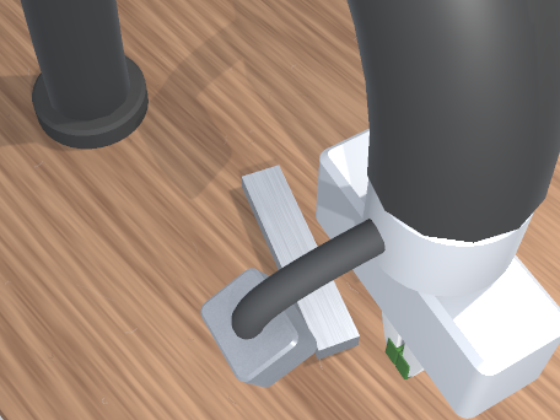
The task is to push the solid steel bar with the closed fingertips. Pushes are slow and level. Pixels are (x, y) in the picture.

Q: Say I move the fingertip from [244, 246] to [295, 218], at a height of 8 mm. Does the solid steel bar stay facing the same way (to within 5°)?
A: No.
